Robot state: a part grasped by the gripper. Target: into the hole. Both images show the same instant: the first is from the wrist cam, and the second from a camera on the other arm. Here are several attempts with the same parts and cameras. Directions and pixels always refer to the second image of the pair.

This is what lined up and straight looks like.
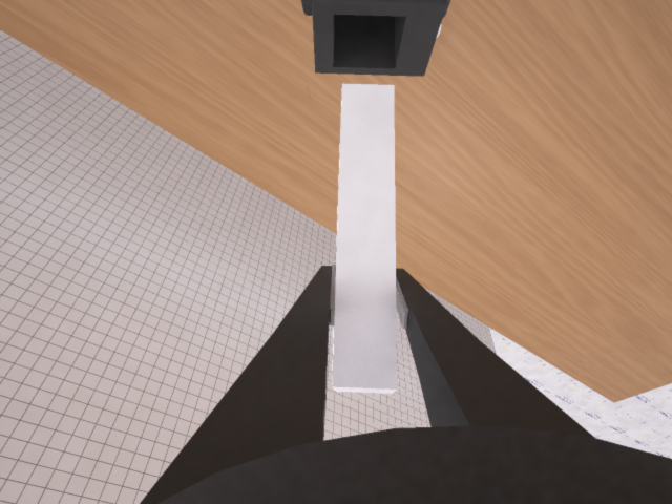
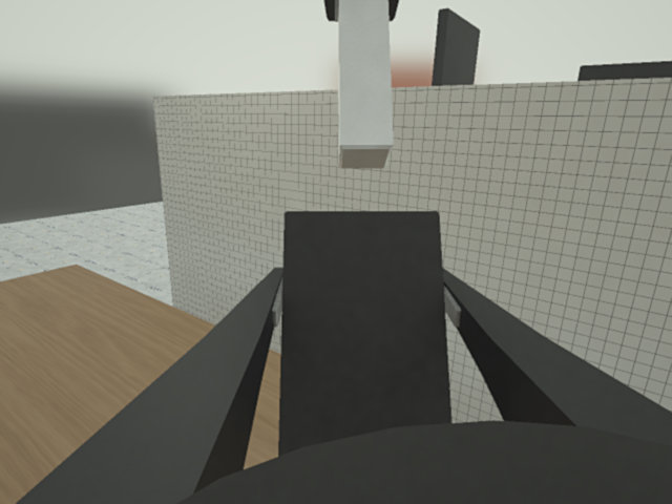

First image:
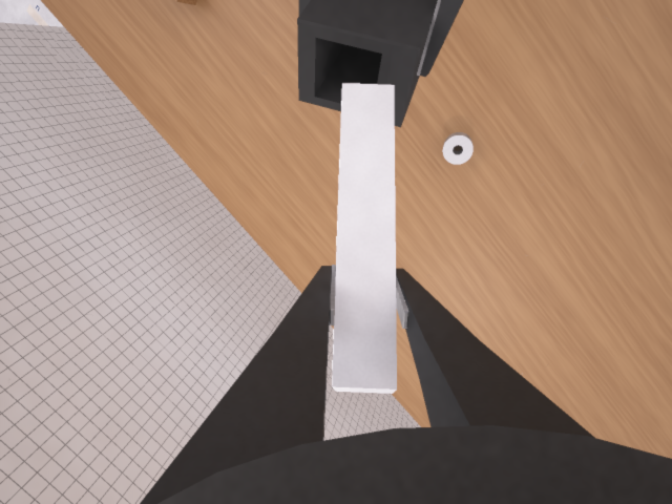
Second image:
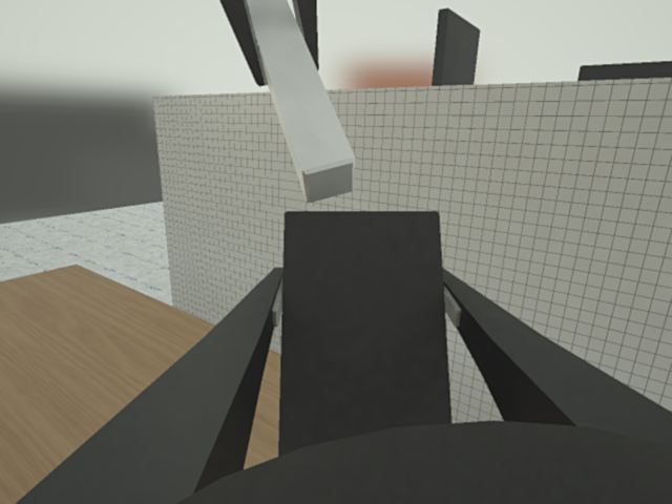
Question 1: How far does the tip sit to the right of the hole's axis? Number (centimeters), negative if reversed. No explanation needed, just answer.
-1.04
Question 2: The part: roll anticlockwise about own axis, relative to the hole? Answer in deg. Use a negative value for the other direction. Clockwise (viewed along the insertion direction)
0
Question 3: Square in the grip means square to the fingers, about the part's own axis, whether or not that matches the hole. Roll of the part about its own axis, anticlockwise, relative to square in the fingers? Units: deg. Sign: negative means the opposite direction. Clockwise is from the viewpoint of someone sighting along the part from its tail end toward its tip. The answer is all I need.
0

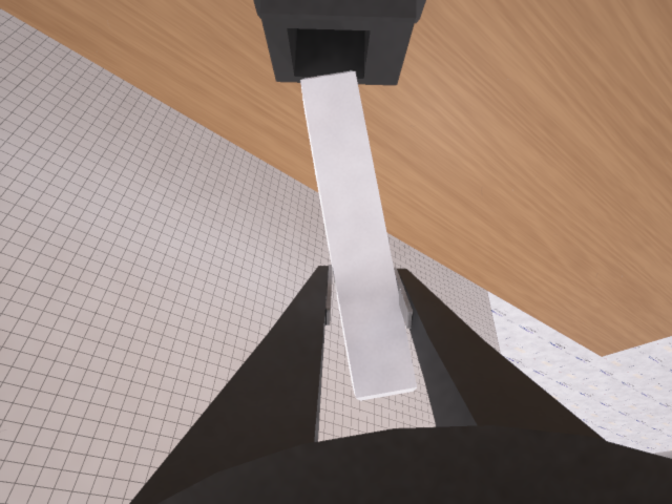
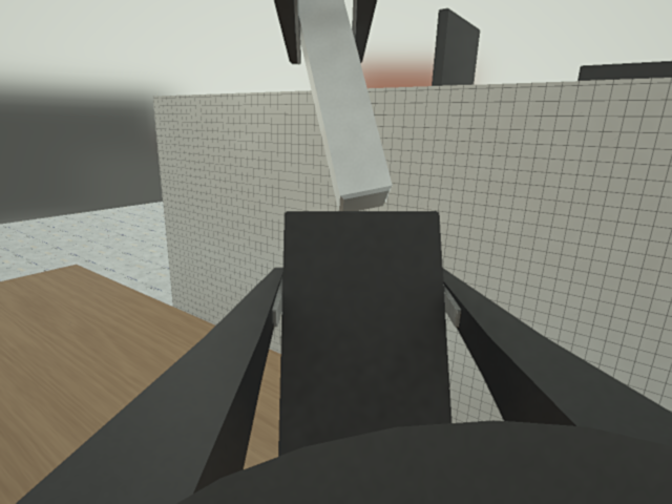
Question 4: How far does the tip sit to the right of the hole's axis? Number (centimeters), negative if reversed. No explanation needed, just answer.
-0.02
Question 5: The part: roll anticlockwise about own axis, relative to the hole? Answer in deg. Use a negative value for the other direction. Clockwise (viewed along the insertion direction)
0
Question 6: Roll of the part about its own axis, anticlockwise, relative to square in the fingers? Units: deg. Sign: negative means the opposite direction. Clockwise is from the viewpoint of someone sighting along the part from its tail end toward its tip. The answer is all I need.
0

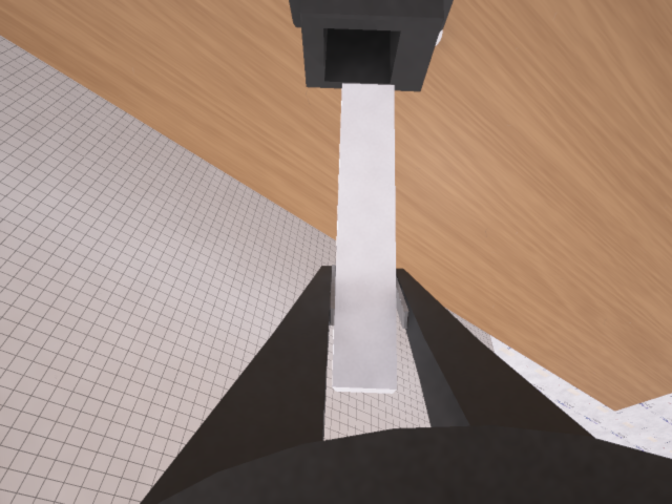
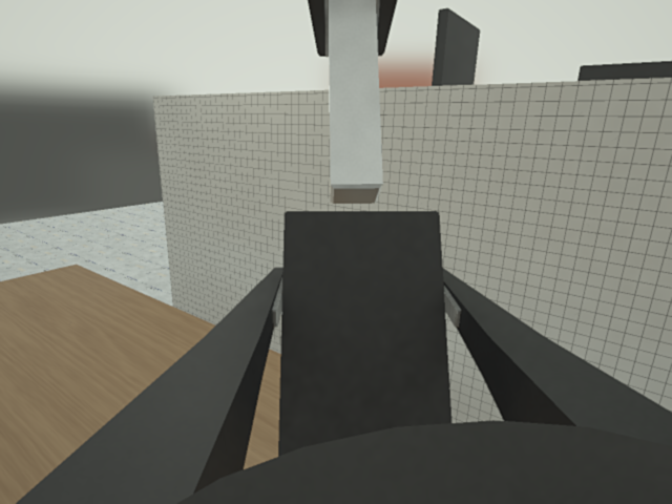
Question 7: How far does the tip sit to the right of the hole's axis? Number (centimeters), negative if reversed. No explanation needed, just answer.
-0.31
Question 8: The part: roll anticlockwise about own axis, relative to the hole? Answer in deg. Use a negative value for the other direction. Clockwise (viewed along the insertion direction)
0
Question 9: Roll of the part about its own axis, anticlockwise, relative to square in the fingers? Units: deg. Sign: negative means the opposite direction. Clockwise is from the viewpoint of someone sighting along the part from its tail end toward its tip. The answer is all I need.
0

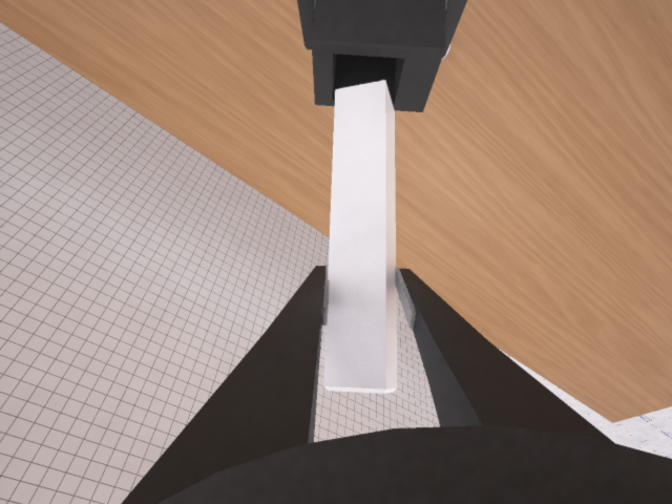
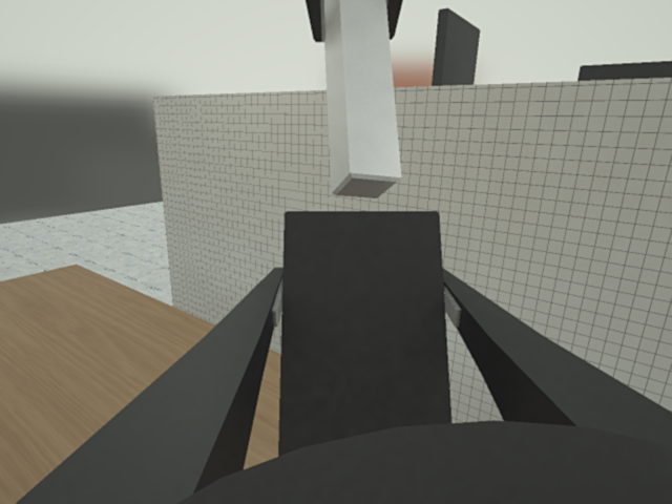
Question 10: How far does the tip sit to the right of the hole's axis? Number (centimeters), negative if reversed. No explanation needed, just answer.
0.01
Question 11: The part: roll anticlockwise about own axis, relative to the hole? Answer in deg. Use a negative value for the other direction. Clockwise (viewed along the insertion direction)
18
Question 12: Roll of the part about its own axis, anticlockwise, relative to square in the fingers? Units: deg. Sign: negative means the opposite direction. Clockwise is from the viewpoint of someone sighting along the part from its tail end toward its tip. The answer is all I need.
18
